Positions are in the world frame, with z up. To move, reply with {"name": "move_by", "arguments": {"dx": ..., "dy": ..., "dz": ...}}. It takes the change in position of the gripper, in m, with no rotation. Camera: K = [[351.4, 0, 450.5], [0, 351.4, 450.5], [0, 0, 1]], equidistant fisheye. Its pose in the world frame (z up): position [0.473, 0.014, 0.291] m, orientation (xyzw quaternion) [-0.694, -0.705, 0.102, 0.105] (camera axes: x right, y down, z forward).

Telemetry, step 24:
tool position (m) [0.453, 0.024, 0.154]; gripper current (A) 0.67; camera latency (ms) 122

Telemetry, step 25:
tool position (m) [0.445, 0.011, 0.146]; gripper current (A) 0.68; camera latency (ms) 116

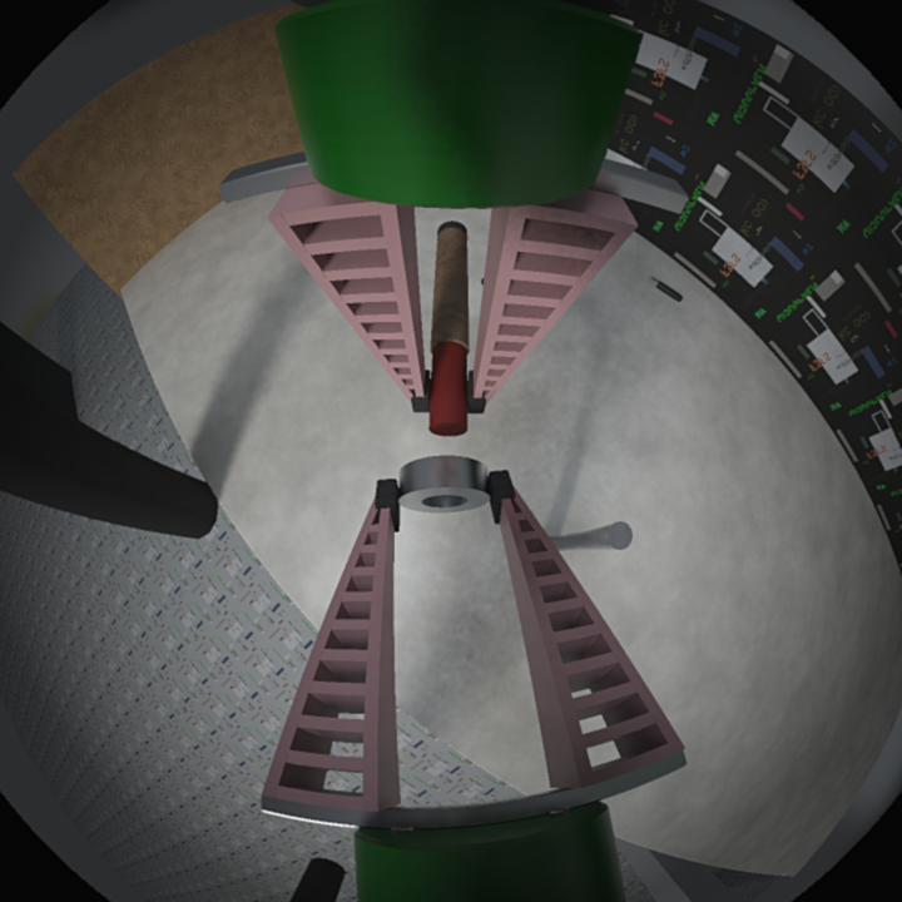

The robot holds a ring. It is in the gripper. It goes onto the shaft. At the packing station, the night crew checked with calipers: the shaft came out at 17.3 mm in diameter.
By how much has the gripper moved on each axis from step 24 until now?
[-0.008, -0.013, -0.008]
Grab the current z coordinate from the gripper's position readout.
0.146
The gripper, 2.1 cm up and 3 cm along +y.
{"name": "move_by", "arguments": {"dx": 0.000, "dy": 0.030, "dz": 0.021}}
